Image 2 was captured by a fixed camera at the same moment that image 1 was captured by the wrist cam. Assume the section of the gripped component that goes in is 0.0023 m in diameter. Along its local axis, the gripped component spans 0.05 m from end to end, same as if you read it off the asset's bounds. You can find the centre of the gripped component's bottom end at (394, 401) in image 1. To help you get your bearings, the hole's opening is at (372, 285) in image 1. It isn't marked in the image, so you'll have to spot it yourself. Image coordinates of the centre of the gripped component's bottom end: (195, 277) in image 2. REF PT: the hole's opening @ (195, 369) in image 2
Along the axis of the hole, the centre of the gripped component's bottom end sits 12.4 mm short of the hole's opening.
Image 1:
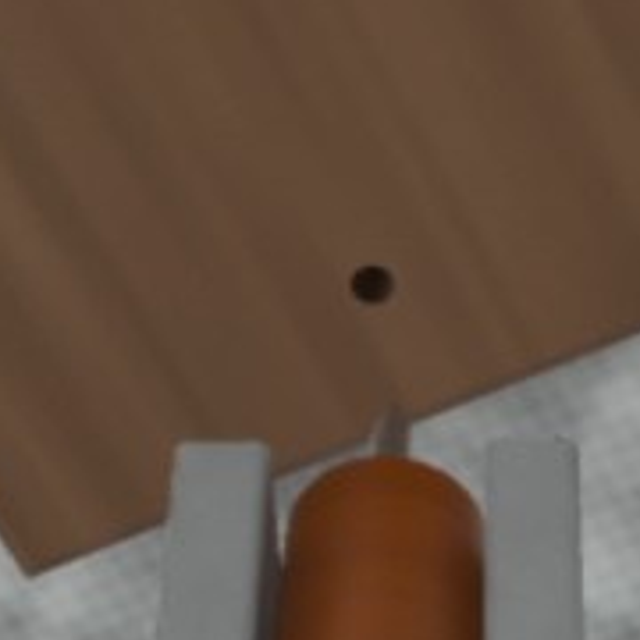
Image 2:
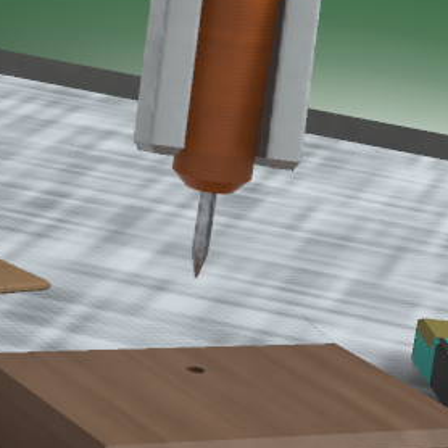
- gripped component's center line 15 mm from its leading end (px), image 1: (386, 545)
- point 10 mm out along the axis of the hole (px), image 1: (366, 367)
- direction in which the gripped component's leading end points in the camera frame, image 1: [-0.04, -0.55, 0.83]
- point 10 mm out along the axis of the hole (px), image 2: (206, 298)
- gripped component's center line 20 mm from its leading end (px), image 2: (218, 133)
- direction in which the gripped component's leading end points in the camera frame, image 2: [-0.15, 0.98, 0.14]
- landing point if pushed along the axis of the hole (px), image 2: (182, 366)
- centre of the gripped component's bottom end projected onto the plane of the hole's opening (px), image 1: (400, 297)
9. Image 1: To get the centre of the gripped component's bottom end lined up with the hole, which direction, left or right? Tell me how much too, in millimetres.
1.8 mm left
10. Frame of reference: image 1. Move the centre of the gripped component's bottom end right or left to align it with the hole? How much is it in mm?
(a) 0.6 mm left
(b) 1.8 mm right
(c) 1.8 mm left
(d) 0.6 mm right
c
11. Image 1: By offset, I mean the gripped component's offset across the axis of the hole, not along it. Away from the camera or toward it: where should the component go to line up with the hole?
Toward it
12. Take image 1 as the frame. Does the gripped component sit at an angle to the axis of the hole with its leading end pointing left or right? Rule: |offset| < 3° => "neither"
neither
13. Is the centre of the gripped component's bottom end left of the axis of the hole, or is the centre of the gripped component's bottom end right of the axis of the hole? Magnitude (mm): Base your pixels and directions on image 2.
1.8 mm left
